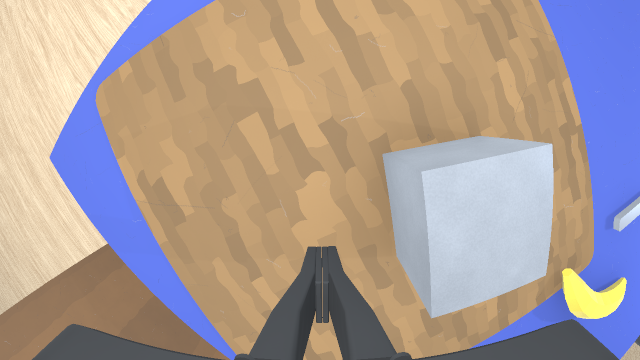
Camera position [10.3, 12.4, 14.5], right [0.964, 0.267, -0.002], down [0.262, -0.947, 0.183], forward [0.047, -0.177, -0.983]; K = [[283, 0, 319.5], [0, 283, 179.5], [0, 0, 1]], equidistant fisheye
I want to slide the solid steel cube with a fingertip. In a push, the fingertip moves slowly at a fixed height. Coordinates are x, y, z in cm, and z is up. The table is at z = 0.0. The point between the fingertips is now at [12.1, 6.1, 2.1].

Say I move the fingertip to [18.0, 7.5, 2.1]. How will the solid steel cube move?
It slides, and turns counterclockwise by about 30° (seen from above).

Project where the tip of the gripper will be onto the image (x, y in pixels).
[437, 263]
